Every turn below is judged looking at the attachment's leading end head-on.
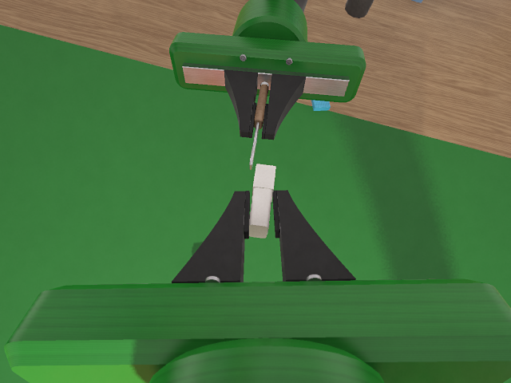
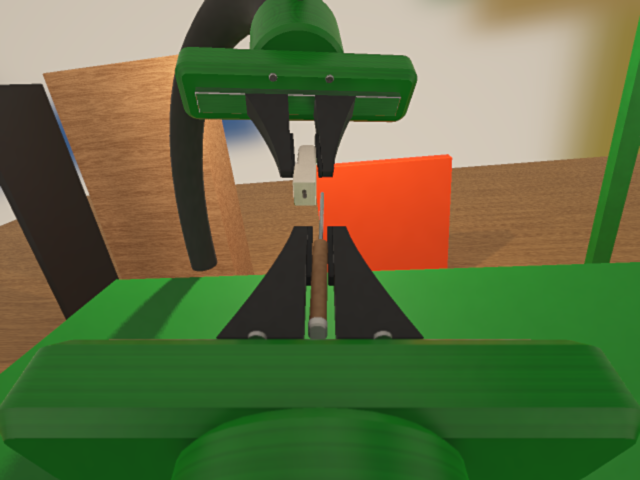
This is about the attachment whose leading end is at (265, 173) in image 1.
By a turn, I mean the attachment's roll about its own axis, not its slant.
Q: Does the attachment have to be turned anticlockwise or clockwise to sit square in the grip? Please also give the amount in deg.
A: 4.7° clockwise
